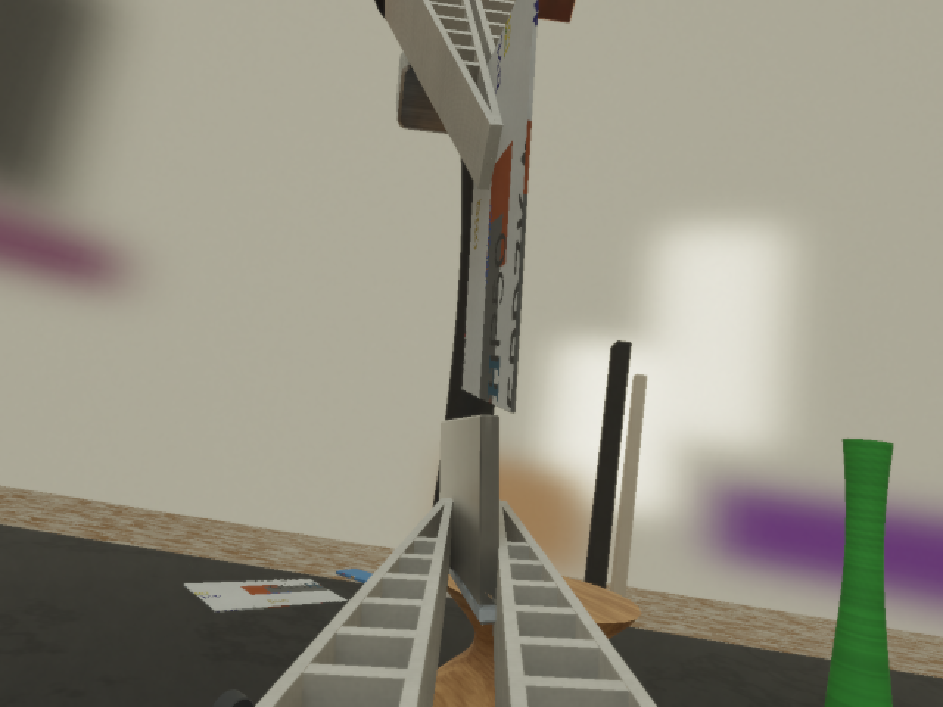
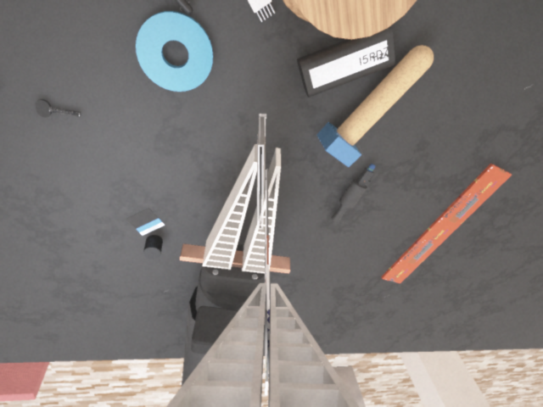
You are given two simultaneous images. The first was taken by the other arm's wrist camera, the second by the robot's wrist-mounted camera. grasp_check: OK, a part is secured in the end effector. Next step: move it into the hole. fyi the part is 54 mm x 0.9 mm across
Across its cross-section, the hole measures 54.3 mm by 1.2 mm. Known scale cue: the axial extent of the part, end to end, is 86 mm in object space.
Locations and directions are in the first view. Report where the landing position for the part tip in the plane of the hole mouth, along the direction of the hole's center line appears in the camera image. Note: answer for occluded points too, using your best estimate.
(483,418)
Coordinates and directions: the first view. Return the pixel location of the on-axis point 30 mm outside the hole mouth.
(465,298)
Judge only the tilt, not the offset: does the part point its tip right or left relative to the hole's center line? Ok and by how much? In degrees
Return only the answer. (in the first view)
3° left
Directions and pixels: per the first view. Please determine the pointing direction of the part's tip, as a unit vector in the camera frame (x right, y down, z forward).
[-0.06, 1.00, 0.01]
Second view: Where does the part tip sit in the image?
(266,205)
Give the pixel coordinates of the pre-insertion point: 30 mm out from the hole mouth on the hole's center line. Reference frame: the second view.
(258,227)
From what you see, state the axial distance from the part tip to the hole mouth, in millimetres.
4
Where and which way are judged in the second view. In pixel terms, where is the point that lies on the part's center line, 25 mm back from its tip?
(266,242)
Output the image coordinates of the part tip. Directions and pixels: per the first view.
(483,399)
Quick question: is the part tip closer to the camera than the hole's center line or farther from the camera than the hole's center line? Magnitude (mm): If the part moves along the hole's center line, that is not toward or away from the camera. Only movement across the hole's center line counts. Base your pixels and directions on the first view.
6 mm closer
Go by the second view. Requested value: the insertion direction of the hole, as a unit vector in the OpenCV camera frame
[0.00, -0.61, 0.79]
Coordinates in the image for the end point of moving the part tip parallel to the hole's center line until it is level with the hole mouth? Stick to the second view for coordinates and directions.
(266,201)
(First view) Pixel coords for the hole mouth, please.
(464,418)
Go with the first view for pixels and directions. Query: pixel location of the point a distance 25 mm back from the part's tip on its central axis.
(489,292)
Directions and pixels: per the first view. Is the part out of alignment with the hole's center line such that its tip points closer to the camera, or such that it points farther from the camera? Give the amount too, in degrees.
9° farther
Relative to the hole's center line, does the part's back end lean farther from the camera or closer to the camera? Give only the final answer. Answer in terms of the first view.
Closer
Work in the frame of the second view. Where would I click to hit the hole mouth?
(260,191)
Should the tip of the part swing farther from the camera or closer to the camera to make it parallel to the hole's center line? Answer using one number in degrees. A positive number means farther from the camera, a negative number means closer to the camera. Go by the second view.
9
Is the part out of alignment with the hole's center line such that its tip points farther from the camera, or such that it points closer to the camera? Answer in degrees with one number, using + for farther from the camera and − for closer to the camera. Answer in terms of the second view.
-9
